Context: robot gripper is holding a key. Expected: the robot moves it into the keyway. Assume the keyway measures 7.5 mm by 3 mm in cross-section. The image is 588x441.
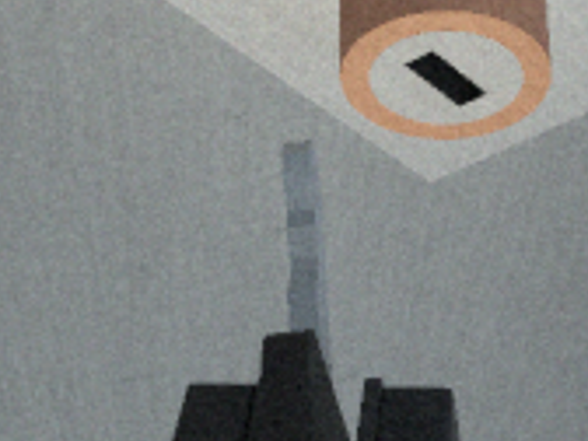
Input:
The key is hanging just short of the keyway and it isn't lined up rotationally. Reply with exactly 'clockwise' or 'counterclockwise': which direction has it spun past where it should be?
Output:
clockwise

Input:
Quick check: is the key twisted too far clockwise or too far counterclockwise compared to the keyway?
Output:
clockwise

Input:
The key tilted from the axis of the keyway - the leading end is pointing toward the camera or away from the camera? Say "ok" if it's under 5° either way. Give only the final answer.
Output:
ok

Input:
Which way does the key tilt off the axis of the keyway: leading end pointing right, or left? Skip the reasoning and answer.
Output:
left

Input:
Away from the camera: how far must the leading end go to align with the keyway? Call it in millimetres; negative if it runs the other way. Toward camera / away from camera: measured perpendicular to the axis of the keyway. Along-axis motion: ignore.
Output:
-5.5

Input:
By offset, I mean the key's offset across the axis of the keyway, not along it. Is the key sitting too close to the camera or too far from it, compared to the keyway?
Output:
Too far

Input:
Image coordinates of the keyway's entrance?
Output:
[446, 78]

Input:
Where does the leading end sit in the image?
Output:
[300, 148]

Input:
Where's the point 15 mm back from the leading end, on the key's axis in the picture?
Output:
[308, 299]

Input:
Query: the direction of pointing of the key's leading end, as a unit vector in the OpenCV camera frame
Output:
[-0.12, -0.87, 0.47]

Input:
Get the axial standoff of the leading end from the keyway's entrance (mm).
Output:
3.2

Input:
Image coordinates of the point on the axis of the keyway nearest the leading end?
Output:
[447, 111]

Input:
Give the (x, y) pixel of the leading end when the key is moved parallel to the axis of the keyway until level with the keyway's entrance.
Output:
[300, 117]

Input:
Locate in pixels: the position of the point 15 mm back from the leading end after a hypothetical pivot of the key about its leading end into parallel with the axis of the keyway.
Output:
[299, 303]
